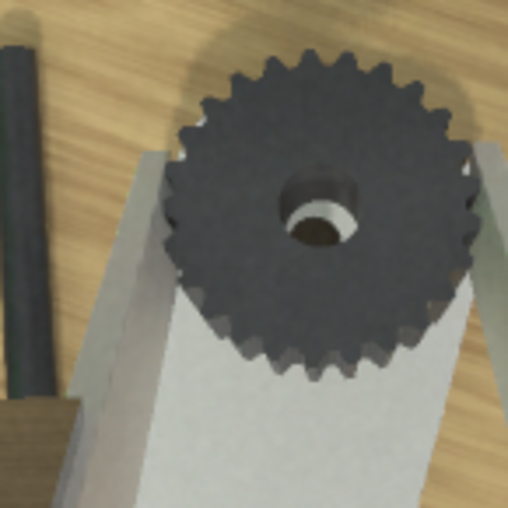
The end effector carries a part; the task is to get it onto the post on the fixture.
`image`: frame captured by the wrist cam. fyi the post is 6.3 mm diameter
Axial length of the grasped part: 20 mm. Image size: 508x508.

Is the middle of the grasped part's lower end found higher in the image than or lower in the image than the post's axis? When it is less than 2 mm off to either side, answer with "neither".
neither
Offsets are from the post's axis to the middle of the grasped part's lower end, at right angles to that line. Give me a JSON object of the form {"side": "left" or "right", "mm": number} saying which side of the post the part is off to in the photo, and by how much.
{"side": "right", "mm": 0.6}
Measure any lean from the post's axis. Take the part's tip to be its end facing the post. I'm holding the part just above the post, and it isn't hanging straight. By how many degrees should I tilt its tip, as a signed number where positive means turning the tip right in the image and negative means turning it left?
-3°
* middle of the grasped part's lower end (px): [321, 238]
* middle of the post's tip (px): [314, 243]
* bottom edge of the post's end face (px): [314, 270]
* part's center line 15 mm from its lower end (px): [321, 214]
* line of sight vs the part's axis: 9°
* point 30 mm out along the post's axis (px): [328, 192]
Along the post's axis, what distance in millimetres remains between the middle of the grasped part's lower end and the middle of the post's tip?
Can't tell exactly from nearly end-on: about 0 to 18 mm. A side view would settle it.
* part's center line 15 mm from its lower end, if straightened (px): [328, 213]
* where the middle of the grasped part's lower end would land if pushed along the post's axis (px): [320, 243]
